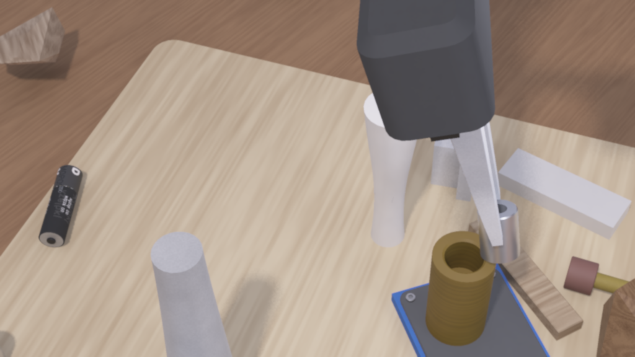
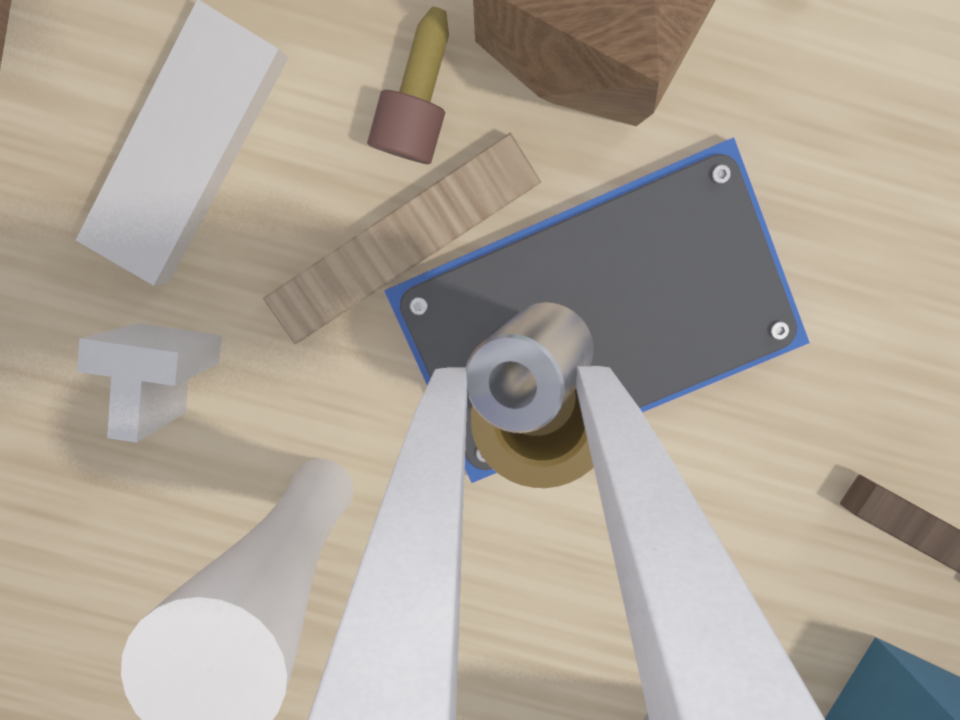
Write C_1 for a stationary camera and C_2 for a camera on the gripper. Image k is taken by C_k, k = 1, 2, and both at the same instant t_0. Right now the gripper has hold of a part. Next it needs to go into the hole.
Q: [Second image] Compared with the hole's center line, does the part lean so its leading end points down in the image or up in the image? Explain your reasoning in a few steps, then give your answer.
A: Leading end at (548, 346)
20 mm back along its center line: (518, 379)
If it were straight, that would be at (558, 363)
The difference has a component of 16.8 px down in the image
At about 5.64 px/mm, that's 16.8 / 5.64 = 3.0 mm
Its tail end leans asin(3.0 / 20) = 9° that way, so its leading end points up in the image
Final answer: up
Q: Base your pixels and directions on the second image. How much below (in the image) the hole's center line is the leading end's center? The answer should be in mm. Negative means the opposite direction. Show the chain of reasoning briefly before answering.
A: Leading end at (548, 346), hole at (542, 419)
Gap along the axis ≈ 4.7 mm
Pushed straight in, it lands at (546, 343)
Its miss has a component of 75.8 px up in the image
Scale that way ≈ 4.76 px/mm
Offset = 75.8 / 4.76 = 15.9 mm
Final answer: -15.9
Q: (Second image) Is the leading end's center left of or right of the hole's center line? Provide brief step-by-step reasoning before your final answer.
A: Leading end at (548, 346), hole at (542, 419)
Gap along the axis ≈ 4.7 mm
Pushed straight in, it lands at (546, 343)
Its miss has a component of 3.0 px right
Scale that way ≈ 4.85 px/mm
Offset = 3.0 / 4.85 = 0.6 mm
Final answer: right
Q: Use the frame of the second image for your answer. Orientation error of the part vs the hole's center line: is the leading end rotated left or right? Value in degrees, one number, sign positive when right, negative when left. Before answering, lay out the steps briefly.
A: Leading end at (548, 346)
20 mm back along its center line: (518, 379)
If it were straight, that would be at (558, 363)
The difference has a component of 38.9 px left
At about 5.73 px/mm, that's 38.9 / 5.73 = 6.8 mm
Its tail end leans asin(6.8 / 20) = 20° that way, so its leading end points right
Final answer: 20
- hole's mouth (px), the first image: (464, 255)
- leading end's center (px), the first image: (500, 252)
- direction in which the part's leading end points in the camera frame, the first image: [0.14, 0.88, 0.45]
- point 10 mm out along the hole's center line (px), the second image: (546, 431)
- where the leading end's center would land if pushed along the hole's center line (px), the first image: (499, 259)
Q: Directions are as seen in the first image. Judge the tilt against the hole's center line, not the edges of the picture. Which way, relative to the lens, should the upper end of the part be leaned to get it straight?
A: Toward the lens
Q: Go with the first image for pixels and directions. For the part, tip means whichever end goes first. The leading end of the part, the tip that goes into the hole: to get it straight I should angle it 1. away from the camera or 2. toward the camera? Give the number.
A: 1
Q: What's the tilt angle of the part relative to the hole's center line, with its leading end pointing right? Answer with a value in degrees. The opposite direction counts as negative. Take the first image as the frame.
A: 11
